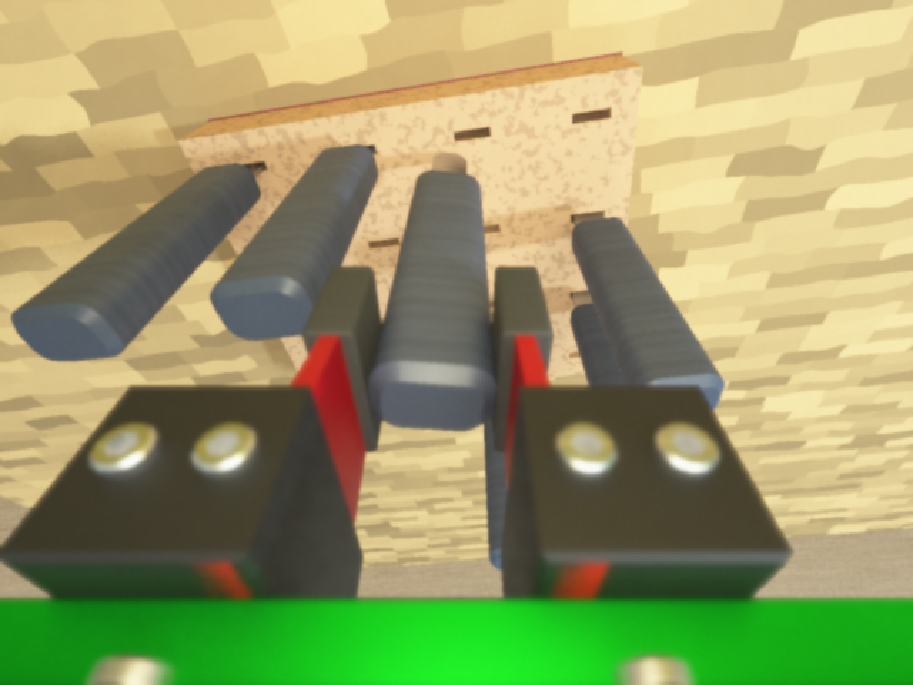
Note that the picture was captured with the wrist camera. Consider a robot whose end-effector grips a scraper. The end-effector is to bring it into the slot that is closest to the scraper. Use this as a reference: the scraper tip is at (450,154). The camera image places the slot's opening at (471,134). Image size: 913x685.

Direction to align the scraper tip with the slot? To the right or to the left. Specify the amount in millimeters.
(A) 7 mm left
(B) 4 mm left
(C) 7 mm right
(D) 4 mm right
C
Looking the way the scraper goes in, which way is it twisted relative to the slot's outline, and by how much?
Clockwise, 14°
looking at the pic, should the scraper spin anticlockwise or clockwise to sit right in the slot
anticlockwise
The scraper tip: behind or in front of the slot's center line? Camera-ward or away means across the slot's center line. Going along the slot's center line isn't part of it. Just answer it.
Behind
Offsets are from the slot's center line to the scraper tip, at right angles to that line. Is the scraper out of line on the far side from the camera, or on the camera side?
On the far side from the camera, 6 mm.
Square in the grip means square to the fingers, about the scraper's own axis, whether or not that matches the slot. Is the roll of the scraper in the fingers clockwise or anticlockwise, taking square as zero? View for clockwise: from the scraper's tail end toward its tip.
Clockwise
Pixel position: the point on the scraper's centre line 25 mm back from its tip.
(448,178)
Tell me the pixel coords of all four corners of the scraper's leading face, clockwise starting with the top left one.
(442,152), (458,153), (458,156), (442,154)
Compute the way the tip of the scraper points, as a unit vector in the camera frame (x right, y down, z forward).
[0.00, -0.64, 0.77]
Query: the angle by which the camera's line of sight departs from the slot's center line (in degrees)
15°
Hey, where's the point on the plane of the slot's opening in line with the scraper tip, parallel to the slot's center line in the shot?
(450,153)
